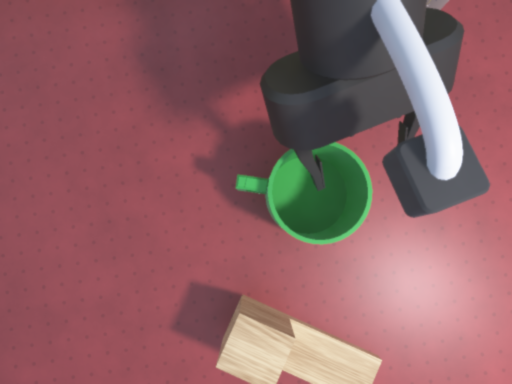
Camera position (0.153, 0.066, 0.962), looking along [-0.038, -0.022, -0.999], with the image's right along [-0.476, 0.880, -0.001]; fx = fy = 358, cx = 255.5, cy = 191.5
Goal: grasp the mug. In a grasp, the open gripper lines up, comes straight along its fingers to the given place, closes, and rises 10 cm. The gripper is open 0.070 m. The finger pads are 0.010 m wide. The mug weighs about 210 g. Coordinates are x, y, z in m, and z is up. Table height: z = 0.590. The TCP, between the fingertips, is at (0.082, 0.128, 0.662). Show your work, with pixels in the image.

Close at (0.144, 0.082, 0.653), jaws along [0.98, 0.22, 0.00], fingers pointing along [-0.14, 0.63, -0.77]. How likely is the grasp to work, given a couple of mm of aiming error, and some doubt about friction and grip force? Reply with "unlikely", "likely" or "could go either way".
Open fingertips: (266, 247) and (287, 169)
Their height above the table: 0.063 m
Way in: a finger hits the mug at (277, 163).
Answer: unlikely
